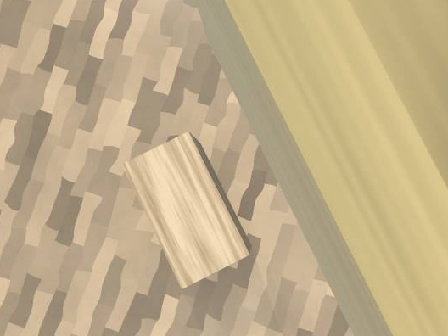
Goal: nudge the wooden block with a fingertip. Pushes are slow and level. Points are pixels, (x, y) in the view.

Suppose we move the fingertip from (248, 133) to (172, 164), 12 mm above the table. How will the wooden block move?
It slides, and turns counterclockwise by about 30° (seen from above).
